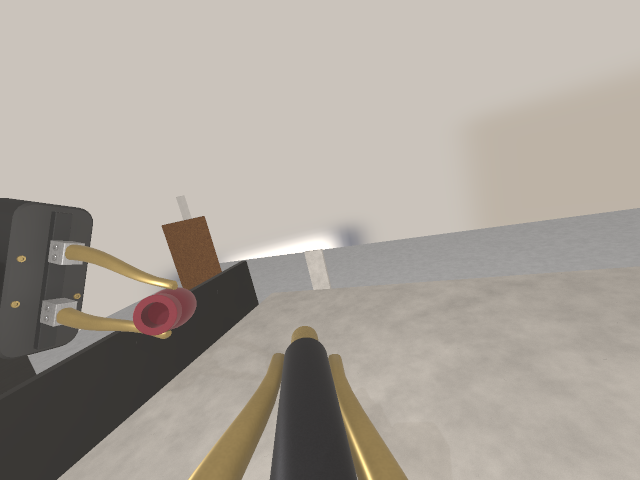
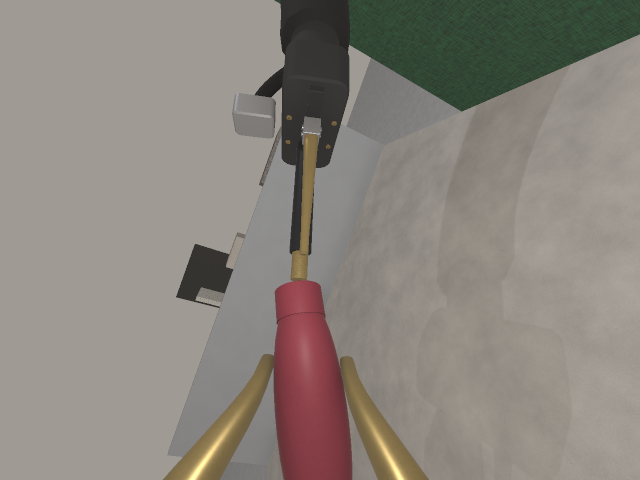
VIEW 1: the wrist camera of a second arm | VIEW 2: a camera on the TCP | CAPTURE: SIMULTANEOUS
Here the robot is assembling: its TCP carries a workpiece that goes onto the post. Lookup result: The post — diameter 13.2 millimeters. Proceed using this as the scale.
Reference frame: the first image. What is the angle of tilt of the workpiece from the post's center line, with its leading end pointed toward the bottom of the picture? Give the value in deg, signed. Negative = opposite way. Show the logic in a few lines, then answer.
Leading end at [155, 314]
50 mm back along its center line: [174, 306]
If it were straight, that would be at [189, 296]
The difference has a component of 9.7 px toward the bottom of the picture
At about 1.36 px/mm, that's 9.7 / 1.36 = 7.1 mm
Its tail end leans asin(7.1 / 50) = 8° that way, so its leading end points toward the top of the picture
So: -8
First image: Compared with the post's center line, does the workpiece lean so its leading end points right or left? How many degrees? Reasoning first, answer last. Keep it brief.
Leading end at [155, 314]
50 mm back along its center line: [174, 306]
If it were straight, that would be at [189, 296]
The difference has a component of 14.1 px left
At about 1.41 px/mm, that's 14.1 / 1.41 = 10.0 mm
Its tail end leans asin(10.0 / 50) = 12° that way, so its leading end points right
So: 12° right
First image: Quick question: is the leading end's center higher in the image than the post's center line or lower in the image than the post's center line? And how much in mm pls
6.6 mm higher
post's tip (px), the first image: [304, 339]
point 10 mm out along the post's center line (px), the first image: [304, 332]
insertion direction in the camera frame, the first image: [0.08, 0.01, -1.00]
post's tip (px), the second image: [298, 280]
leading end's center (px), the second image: [298, 290]
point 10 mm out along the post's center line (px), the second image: [298, 292]
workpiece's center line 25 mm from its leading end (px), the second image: [303, 343]
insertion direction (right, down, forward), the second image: [0.03, -0.93, 0.38]
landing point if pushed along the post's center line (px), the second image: [300, 240]
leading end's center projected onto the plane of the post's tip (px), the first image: [127, 330]
